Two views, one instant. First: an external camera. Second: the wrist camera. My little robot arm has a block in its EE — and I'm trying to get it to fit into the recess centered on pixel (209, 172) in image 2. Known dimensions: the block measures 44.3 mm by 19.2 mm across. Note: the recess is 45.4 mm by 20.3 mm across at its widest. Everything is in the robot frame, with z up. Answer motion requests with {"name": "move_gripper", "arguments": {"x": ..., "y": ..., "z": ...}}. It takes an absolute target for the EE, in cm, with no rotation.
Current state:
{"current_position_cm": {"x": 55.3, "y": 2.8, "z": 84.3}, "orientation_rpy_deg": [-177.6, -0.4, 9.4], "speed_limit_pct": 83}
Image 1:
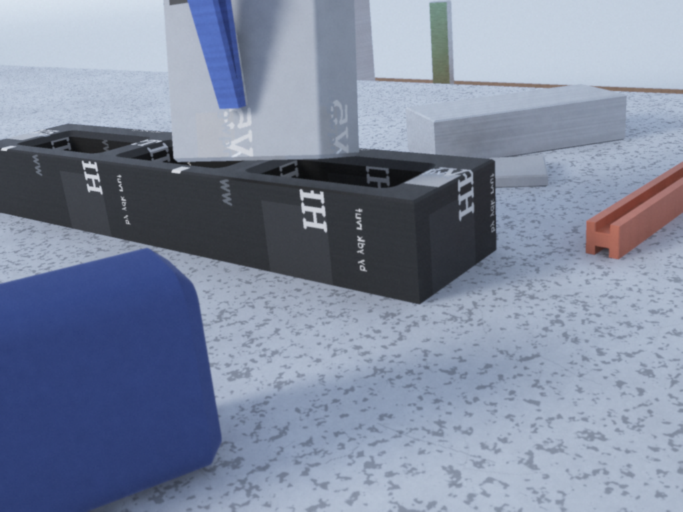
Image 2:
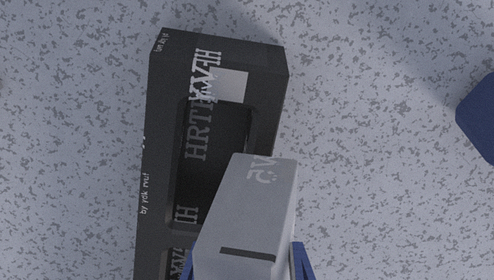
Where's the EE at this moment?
{"x": 55.3, "y": 2.8, "z": 84.3}
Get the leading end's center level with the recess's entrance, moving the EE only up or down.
{"name": "move_gripper", "arguments": {"x": 55.3, "y": 2.8, "z": 83.7}}
